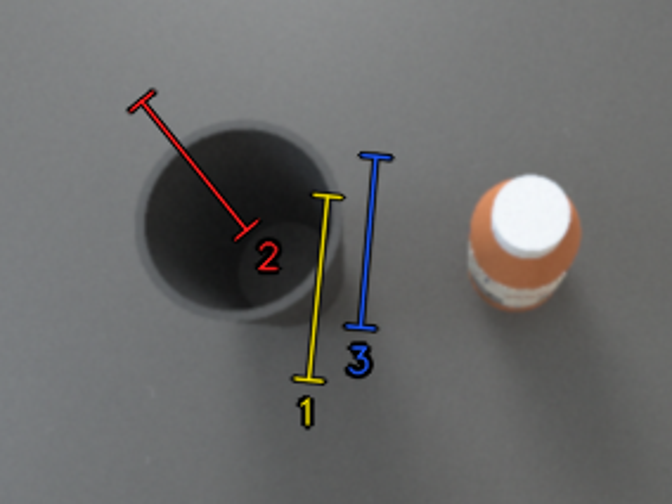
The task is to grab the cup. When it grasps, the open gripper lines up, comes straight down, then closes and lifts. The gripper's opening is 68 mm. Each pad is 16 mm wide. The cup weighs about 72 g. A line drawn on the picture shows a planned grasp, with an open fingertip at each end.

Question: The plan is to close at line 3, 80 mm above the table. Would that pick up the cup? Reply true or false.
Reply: false
